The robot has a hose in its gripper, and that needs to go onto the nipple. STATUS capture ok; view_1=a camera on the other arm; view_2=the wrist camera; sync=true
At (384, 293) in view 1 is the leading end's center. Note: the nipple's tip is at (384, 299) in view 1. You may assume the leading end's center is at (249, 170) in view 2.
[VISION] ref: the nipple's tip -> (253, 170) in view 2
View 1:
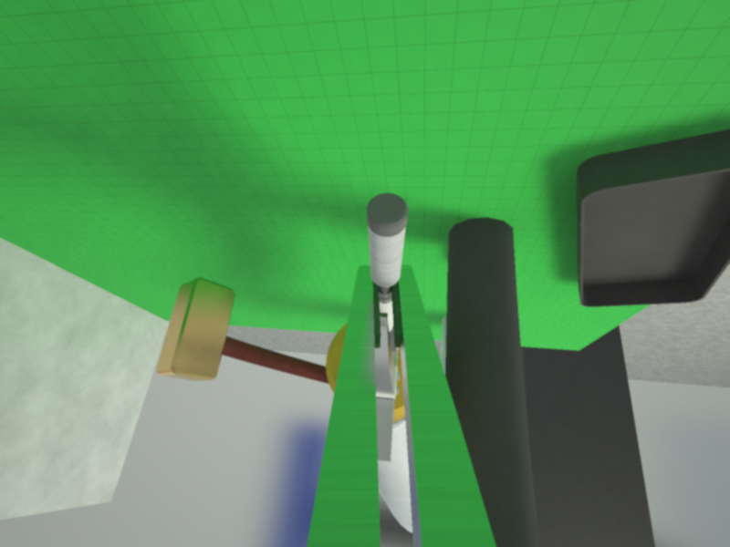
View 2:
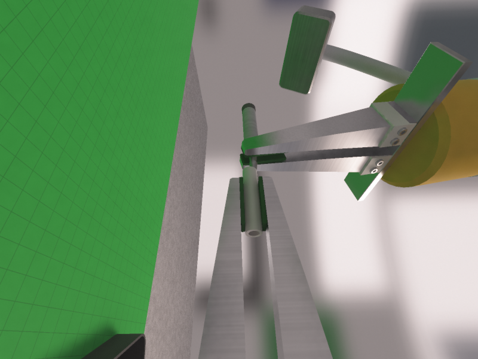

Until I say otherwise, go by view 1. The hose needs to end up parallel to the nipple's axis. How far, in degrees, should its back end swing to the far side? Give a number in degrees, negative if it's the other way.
0
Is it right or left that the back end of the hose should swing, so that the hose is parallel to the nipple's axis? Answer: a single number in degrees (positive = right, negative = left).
0
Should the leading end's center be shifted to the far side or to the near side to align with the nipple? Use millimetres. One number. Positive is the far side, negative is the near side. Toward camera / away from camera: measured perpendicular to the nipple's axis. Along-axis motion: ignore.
-2
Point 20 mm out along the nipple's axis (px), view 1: (384, 316)
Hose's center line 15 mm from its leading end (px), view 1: (384, 307)
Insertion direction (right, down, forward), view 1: [-0.04, -0.42, -0.90]
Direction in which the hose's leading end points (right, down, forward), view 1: [-0.04, -0.42, -0.90]
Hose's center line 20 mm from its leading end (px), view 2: (251, 199)
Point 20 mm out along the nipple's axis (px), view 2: (256, 199)
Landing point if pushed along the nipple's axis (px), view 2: (249, 170)
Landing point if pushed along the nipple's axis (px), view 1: (384, 293)
